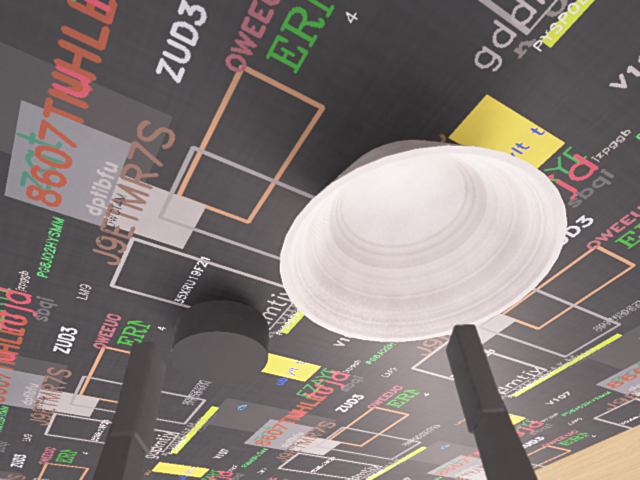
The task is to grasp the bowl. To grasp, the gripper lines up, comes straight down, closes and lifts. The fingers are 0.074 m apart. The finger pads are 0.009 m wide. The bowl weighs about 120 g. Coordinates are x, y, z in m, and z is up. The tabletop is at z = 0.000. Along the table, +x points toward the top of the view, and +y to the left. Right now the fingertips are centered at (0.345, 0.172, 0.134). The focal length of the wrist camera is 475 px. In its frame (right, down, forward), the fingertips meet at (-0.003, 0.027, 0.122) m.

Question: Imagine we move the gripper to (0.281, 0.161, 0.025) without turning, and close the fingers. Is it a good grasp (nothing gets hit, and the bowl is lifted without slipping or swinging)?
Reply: No.

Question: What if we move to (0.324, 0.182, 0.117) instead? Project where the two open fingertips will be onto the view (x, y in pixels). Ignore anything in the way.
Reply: (155, 345) and (392, 332)

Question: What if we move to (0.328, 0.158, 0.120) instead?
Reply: (230, 340) and (471, 327)

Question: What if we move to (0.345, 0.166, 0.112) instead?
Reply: (196, 287) and (452, 274)

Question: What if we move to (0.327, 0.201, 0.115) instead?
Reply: (90, 337) and (331, 324)

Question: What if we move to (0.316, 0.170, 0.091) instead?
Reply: (206, 293) and (409, 282)

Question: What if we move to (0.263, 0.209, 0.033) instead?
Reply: (161, 272) and (302, 265)
